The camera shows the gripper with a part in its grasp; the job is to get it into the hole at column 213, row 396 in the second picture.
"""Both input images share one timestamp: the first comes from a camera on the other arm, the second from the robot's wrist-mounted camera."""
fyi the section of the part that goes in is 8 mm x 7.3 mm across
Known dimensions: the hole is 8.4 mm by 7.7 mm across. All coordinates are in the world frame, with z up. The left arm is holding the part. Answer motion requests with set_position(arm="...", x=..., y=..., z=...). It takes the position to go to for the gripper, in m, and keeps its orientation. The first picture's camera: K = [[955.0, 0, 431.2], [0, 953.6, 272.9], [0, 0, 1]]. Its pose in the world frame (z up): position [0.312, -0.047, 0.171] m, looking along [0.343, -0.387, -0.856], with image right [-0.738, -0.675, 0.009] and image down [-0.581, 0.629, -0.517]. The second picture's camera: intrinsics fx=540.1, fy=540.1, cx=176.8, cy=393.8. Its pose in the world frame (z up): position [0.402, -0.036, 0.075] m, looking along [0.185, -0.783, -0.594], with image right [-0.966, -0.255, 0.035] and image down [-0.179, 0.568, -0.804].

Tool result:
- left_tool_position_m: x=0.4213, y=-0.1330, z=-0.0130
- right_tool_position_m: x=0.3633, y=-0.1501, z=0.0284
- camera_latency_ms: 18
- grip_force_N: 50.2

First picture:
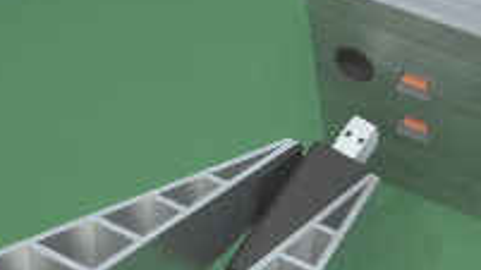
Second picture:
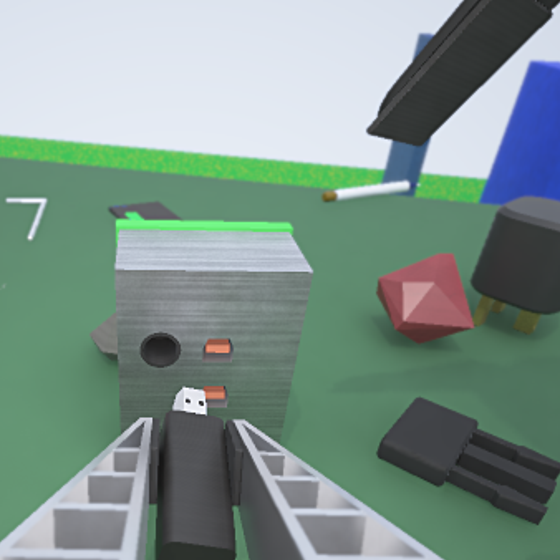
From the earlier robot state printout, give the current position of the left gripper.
x=0.4213, y=-0.1330, z=-0.0130
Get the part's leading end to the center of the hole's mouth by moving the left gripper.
set_position(arm="left", x=0.4170, y=-0.1457, z=-0.0204)
